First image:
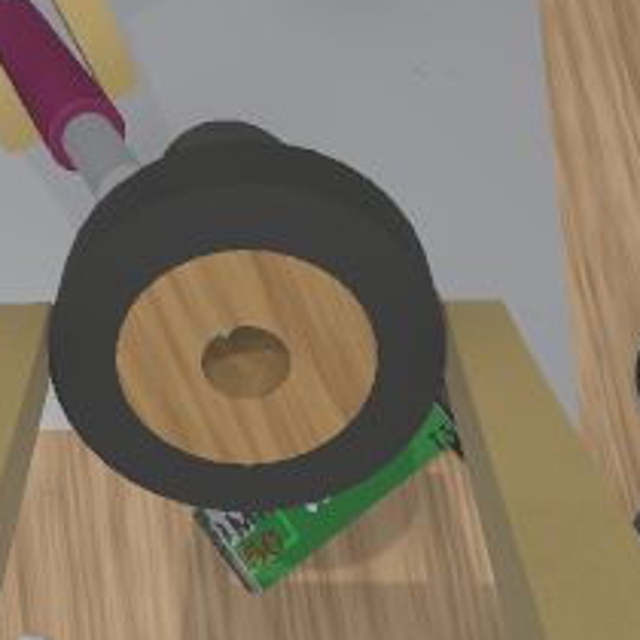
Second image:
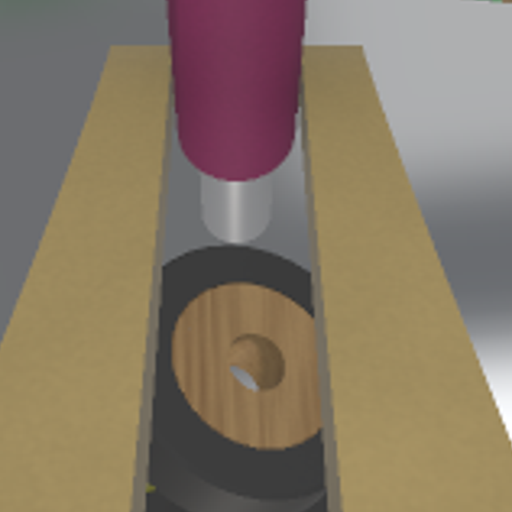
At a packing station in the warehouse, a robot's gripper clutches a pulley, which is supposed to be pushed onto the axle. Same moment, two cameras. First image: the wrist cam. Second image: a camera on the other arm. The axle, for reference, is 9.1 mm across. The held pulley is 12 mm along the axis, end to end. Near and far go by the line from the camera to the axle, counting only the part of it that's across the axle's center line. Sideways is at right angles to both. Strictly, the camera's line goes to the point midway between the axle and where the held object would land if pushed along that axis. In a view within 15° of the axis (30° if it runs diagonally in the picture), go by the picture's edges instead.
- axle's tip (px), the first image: [126, 192]
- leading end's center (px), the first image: [245, 307]
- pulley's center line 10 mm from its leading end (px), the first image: [246, 354]
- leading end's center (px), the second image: [256, 362]
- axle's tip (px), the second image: [236, 211]
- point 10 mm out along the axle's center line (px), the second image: [236, 242]
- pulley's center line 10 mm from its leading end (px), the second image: [235, 388]
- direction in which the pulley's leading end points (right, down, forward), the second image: [0.35, -0.61, -0.71]
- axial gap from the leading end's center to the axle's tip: 45.9 mm
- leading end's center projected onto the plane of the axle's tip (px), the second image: [261, 248]
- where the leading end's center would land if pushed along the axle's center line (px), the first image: [131, 155]
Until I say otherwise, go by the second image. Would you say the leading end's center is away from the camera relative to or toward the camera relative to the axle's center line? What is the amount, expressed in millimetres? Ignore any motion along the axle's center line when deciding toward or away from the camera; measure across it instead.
toward, 5.2 mm
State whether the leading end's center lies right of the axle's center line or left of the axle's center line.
right
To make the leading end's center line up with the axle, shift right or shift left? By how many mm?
left, 3.4 mm
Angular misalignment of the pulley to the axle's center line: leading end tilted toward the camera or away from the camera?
away
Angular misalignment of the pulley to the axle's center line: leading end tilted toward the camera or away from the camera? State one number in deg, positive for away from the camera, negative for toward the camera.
10
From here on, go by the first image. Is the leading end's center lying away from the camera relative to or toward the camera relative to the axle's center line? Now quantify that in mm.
toward, 4.7 mm
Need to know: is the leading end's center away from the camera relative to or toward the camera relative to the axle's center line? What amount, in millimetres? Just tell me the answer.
toward, 4.7 mm
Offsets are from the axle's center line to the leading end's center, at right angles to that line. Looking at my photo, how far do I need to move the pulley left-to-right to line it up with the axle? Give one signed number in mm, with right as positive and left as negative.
-4.0 mm
